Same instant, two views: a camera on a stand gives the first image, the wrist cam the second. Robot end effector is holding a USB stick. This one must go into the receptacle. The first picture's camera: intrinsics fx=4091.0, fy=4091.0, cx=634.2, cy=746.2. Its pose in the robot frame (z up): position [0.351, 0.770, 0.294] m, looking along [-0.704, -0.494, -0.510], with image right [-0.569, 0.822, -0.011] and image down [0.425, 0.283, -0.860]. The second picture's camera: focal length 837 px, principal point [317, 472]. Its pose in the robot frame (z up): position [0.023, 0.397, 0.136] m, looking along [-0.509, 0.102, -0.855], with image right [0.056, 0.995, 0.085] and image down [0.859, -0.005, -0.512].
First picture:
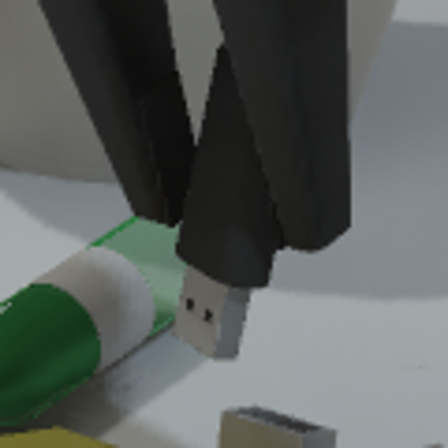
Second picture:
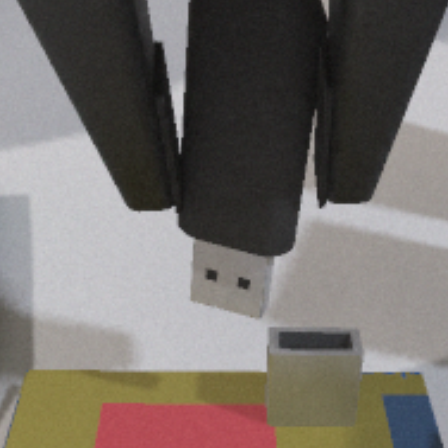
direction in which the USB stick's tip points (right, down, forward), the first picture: [-0.24, 0.92, 0.32]
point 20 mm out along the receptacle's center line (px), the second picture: [323, 233]
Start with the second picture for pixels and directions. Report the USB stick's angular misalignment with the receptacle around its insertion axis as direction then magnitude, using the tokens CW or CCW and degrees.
CW 19
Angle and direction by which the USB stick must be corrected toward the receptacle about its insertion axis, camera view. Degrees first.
19° counterclockwise
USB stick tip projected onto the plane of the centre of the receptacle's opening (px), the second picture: [229, 344]
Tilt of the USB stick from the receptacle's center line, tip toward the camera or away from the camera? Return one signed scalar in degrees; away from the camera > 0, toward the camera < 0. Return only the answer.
-1
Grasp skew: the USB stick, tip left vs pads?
yes
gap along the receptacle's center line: 7.8 mm
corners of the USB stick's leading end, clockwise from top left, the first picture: [171, 333], [196, 335], [237, 361], [212, 360]
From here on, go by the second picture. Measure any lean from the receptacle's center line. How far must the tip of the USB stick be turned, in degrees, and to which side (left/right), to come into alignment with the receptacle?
5 degrees, right
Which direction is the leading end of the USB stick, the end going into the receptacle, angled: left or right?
left
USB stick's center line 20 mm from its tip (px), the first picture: [231, 220]
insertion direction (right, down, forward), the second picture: [-0.07, 0.73, 0.68]
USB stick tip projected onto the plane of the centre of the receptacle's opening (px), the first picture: [197, 398]
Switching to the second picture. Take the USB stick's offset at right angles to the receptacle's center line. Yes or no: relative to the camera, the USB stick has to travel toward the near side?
No
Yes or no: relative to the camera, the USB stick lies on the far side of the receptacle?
No
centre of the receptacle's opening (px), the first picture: [279, 420]
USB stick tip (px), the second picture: [228, 304]
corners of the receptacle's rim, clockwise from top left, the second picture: [277, 332], [350, 333], [353, 349], [279, 349]
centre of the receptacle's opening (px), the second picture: [315, 340]
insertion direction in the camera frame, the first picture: [-0.15, 0.95, 0.29]
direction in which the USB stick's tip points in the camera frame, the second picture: [-0.16, 0.74, 0.65]
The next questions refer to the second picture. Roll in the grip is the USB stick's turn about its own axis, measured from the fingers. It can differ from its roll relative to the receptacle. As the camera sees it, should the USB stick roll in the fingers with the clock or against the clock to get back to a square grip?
against the clock
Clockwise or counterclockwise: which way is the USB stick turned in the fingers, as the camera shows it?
clockwise
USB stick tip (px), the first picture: [204, 347]
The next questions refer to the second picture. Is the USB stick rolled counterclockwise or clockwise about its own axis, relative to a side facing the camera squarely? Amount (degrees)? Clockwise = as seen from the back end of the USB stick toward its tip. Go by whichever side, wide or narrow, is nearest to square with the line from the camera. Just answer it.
clockwise, 16 deg
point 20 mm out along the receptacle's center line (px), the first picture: [296, 289]
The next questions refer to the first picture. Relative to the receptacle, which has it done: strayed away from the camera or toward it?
away
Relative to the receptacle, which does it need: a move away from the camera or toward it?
toward
